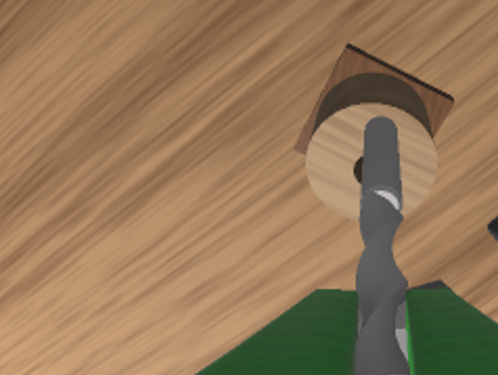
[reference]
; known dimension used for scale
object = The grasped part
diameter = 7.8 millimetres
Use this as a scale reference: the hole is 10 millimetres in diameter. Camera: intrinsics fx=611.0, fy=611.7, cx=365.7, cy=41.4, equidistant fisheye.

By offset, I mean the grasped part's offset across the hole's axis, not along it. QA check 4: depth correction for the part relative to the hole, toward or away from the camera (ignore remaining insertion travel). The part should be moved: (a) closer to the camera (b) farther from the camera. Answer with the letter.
b
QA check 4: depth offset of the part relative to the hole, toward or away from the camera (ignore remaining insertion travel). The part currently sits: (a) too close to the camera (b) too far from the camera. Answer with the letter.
a
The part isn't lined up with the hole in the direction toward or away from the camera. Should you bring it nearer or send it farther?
Farther
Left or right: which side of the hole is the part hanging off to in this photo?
right
